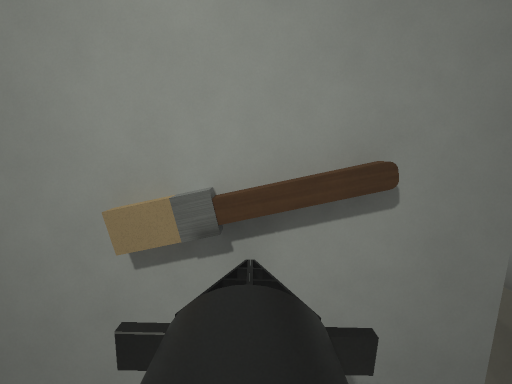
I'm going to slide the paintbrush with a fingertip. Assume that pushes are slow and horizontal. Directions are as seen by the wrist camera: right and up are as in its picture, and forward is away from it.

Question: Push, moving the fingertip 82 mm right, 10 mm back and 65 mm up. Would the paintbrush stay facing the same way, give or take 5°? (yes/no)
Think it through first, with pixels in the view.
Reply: The push goes from (250, 265) to (373, 171).
In the view, it goes mostly right.
The center of mass is at (234, 206).
The push's line passes below the center of mass.
Pushing right, below the center of mass, turns it counterclockwise.
Answer: no
